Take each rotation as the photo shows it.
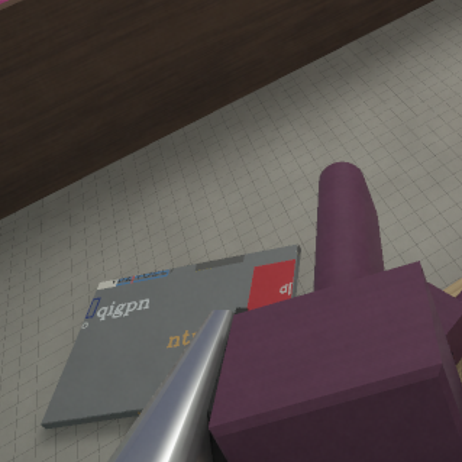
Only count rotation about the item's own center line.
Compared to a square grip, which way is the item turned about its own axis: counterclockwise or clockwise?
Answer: counterclockwise
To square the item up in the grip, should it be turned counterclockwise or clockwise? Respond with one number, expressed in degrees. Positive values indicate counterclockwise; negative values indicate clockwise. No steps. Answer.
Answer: -18
